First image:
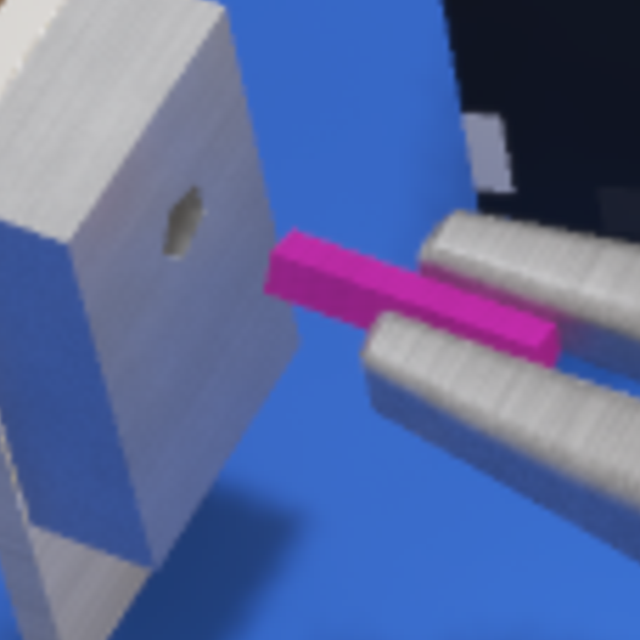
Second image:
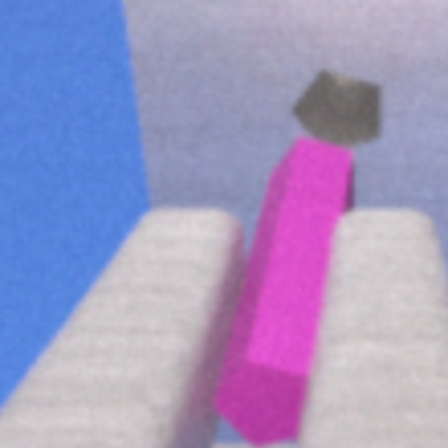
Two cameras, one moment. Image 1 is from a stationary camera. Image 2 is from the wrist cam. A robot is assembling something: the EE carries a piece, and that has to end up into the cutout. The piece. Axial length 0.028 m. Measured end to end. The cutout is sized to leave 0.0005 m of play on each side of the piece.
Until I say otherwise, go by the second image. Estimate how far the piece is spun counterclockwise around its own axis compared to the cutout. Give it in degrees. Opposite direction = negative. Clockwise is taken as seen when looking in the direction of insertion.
1
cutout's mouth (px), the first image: (183, 223)
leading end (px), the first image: (281, 265)
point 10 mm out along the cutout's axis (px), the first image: (276, 256)
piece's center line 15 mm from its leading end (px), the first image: (421, 316)
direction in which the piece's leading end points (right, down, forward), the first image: [-0.91, -0.34, 0.23]
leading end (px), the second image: (316, 175)
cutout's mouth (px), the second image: (340, 111)
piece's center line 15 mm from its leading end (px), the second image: (293, 284)
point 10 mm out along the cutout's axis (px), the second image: (328, 171)
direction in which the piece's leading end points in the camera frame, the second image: [0.00, -0.53, 0.85]
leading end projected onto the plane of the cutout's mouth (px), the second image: (329, 109)
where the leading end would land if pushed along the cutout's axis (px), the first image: (178, 227)
